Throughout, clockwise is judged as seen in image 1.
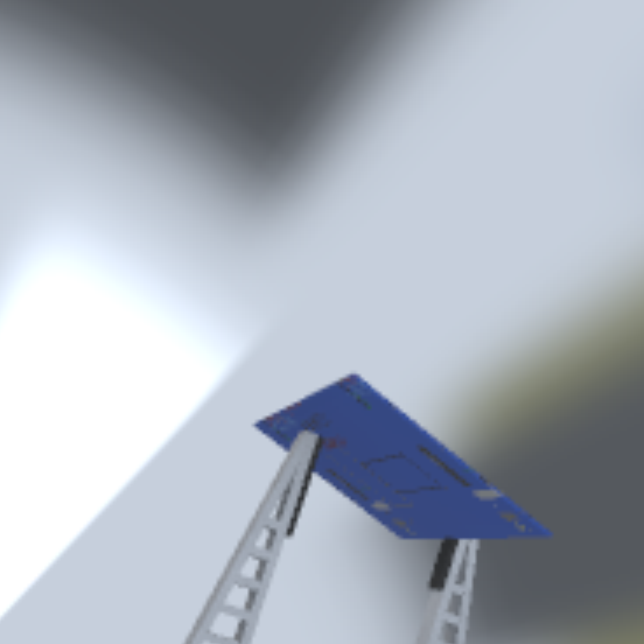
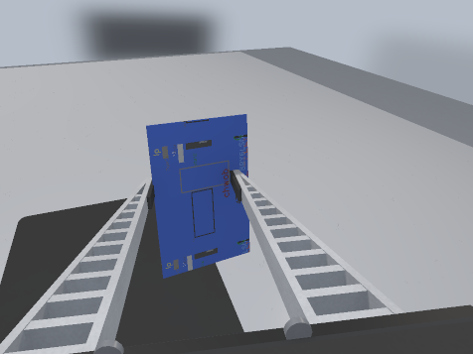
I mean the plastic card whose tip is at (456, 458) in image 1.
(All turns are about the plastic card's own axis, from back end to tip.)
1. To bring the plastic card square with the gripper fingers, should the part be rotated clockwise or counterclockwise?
counterclockwise
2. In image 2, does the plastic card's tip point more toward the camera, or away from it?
away
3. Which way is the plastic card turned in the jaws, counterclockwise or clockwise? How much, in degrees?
17 degrees clockwise
